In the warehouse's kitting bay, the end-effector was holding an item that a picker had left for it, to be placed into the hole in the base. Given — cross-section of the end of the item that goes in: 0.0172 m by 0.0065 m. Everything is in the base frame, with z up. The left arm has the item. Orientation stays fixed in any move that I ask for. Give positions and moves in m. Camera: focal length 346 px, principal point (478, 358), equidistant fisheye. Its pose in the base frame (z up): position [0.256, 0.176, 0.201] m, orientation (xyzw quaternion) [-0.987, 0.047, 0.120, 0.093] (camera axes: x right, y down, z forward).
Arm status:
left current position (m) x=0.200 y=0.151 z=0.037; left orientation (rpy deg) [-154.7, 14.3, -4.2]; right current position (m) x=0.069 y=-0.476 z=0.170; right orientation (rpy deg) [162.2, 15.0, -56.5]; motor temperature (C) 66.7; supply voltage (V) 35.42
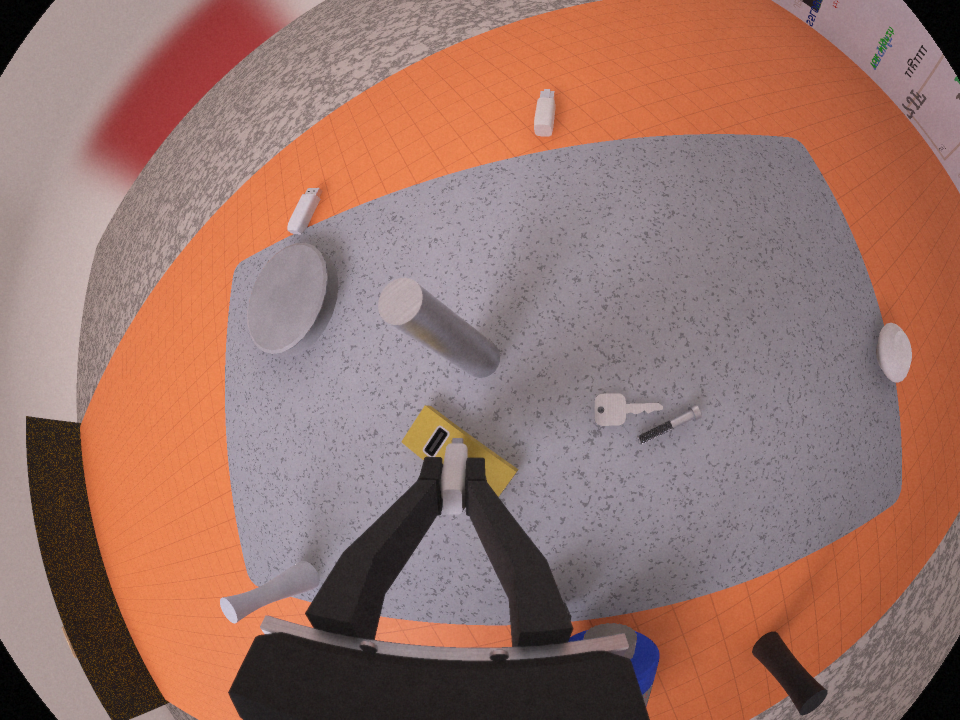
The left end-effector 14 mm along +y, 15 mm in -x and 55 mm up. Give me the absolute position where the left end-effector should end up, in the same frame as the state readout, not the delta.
x=0.185 y=0.165 z=0.092

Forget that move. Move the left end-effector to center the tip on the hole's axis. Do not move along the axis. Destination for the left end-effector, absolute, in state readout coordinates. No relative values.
x=0.185 y=0.157 z=0.037
